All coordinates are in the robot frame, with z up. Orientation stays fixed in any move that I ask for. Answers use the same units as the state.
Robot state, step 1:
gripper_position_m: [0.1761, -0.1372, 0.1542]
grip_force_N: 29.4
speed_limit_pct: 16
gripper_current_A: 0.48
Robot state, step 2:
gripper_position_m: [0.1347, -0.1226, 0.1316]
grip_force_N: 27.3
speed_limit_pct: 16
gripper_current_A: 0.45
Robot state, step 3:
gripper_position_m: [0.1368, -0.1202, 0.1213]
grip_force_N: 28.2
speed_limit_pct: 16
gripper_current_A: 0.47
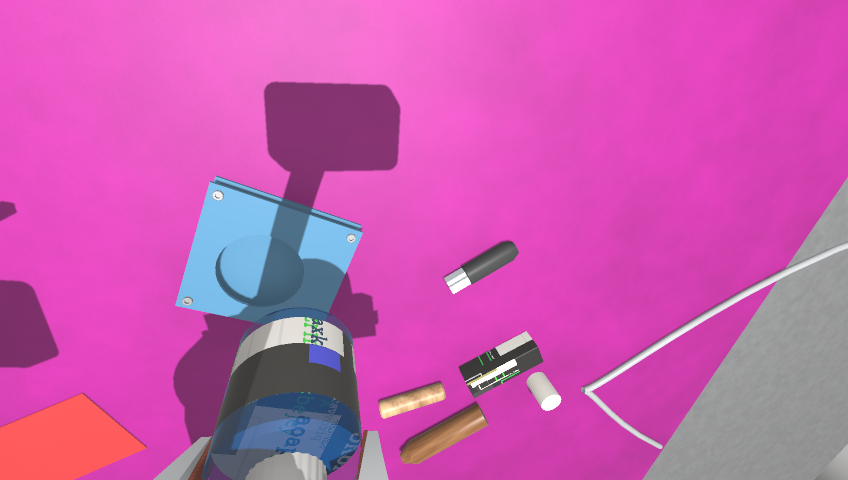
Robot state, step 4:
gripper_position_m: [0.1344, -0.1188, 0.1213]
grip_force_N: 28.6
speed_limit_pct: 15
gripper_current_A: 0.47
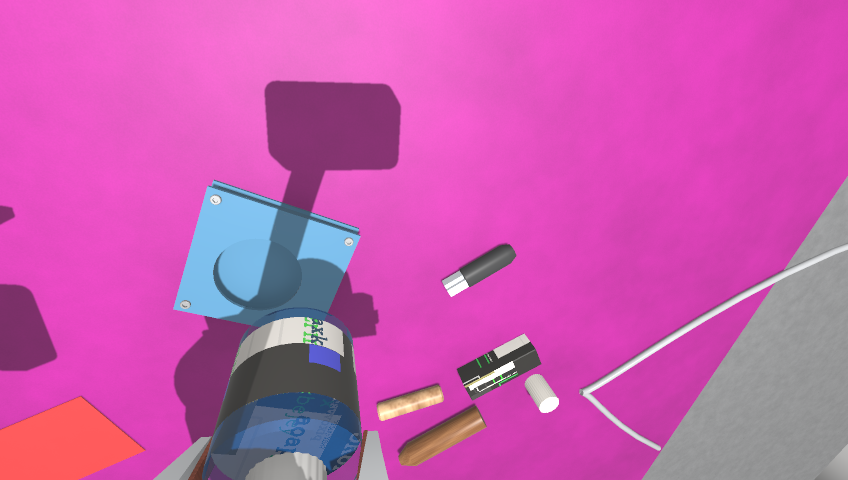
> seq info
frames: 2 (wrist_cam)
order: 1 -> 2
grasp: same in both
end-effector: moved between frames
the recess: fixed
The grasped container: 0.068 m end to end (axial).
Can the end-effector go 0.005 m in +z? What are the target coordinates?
[0.1344, -0.1188, 0.1263]
